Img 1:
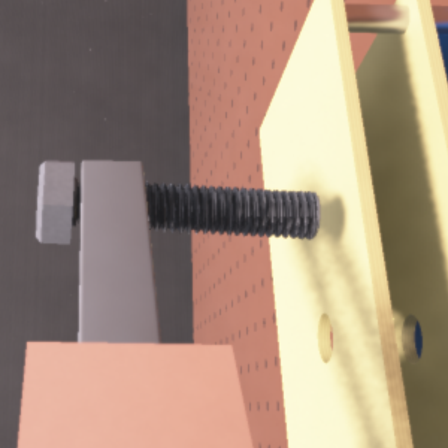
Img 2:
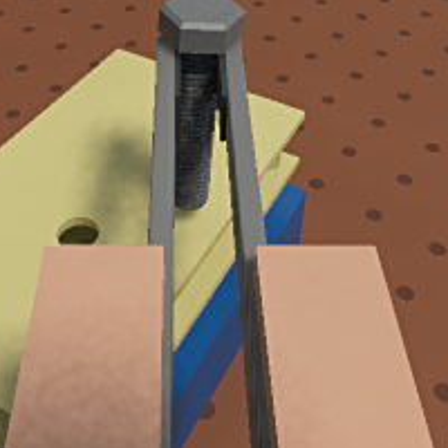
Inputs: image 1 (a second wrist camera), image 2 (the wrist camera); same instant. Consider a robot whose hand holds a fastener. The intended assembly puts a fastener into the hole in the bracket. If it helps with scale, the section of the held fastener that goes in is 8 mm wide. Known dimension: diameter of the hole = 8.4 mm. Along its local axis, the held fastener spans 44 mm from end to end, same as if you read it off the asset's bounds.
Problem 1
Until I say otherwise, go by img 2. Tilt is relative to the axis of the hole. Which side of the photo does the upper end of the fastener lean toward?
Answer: The right.

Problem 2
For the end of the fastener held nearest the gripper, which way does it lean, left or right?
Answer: right

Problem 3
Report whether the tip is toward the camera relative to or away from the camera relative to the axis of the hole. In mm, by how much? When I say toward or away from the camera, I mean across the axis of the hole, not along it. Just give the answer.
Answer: 3.0 mm away

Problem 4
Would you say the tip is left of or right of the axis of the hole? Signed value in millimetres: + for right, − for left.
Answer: 22.2

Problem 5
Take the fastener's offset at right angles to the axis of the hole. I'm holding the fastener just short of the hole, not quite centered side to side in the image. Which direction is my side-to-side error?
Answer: Rightward.
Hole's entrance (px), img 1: (325, 338)
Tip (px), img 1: (313, 215)
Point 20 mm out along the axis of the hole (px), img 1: (207, 336)
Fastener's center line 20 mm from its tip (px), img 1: (188, 208)
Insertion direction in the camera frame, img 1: [1.00, 0.02, 0.01]
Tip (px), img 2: (188, 197)
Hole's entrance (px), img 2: (77, 233)
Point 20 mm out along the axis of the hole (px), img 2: (68, 156)
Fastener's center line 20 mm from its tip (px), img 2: (194, 118)
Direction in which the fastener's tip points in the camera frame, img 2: [-0.05, 0.82, 0.57]
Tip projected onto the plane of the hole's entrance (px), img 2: (188, 214)
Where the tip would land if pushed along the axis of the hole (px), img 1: (343, 216)

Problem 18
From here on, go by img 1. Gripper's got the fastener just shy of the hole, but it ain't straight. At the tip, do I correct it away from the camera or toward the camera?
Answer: Toward

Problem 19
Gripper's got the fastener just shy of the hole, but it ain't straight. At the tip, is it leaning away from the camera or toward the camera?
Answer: Away

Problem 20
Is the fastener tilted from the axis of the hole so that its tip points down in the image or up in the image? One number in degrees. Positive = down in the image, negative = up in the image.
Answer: 2.1
